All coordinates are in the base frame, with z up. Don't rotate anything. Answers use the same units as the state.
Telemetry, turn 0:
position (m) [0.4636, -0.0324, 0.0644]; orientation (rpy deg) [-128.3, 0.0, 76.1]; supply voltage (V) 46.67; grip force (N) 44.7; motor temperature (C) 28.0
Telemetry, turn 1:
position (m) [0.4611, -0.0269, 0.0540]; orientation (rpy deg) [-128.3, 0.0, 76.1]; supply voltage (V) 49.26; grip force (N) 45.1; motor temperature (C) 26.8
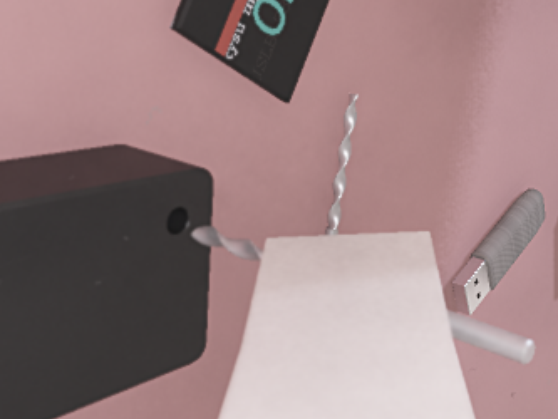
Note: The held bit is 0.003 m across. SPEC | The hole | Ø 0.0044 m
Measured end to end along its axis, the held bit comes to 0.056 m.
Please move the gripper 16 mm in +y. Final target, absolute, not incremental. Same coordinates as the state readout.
[0.4611, -0.0109, 0.0540]

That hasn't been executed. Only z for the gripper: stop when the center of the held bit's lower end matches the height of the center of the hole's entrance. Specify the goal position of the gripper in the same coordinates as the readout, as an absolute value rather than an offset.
[0.4611, -0.0269, 0.0493]

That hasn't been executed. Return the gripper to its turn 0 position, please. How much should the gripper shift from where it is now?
[0.0025, -0.0055, 0.0104]
